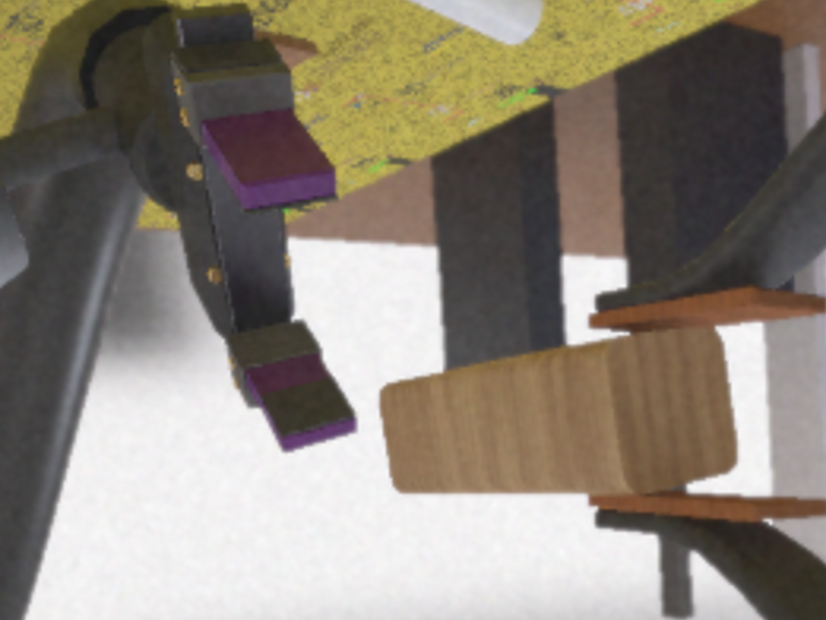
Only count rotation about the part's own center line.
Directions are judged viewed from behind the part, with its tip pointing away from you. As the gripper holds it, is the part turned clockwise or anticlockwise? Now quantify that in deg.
8.7° anticlockwise
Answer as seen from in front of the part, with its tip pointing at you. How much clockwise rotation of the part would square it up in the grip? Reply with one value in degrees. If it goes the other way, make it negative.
-8.7
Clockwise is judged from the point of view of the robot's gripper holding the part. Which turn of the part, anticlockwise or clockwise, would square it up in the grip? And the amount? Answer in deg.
8.7° clockwise
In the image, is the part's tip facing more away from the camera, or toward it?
away
